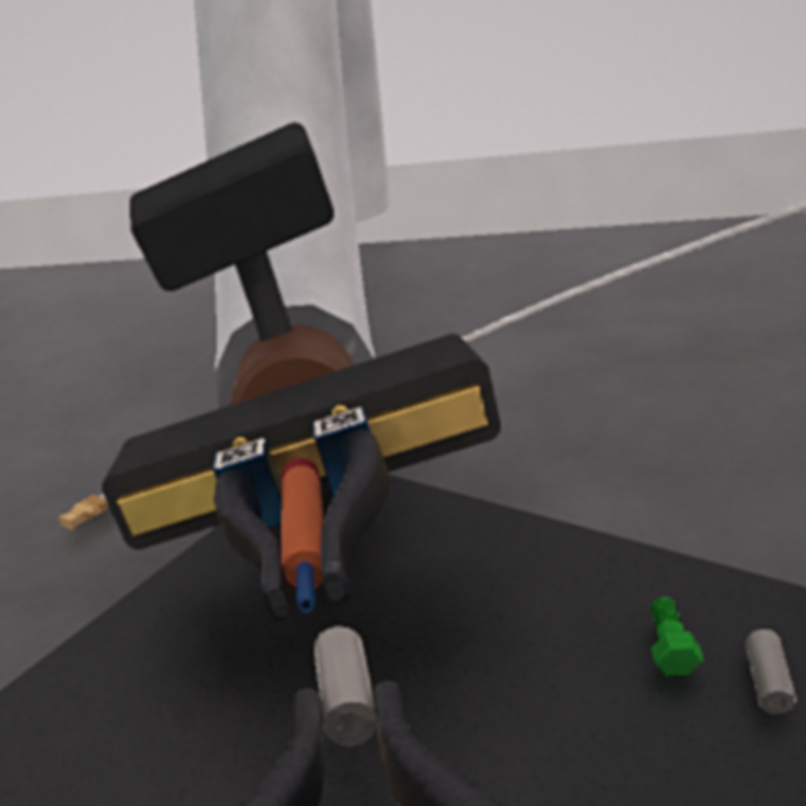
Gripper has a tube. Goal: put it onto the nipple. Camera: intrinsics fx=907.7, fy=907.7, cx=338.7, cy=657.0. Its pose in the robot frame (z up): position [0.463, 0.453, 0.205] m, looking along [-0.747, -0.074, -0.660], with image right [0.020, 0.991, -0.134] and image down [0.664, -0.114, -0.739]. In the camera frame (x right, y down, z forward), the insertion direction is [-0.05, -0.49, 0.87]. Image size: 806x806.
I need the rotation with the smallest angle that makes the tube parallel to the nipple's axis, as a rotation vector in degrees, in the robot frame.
[1, -3, -2]
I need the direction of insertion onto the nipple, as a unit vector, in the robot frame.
[-0.98, -0.06, -0.21]
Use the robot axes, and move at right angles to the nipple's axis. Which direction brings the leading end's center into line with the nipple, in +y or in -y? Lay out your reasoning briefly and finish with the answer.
Move right ≈ -6.1 mm, along [-0.04, 1.00, -0.09]
Move away from the camera ≈ 0.2 mm, along [0.21, -0.08, -0.97]
y: -6.1 × 1.0 + 0.2 × -0.08 = -6.1 mm
Final answer: -y
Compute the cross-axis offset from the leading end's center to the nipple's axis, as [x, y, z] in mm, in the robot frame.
[0.3, -6.1, 0.4]
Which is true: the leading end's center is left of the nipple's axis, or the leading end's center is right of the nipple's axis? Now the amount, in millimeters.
6.1 mm right
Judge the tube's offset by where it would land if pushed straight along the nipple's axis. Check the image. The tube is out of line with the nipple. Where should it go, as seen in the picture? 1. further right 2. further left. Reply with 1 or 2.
2
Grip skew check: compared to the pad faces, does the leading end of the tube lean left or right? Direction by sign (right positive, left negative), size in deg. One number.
-2
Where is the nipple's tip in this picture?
[306, 605]
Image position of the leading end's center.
[338, 647]
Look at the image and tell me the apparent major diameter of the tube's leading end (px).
48
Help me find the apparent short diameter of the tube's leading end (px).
40
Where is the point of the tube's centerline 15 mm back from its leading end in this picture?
[344, 687]
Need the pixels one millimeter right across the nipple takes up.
4.5
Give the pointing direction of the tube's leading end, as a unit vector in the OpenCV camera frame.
[-0.09, -0.52, 0.85]
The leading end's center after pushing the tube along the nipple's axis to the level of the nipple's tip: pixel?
[333, 602]
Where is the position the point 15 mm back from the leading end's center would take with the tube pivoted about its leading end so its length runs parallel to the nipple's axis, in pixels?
[342, 684]
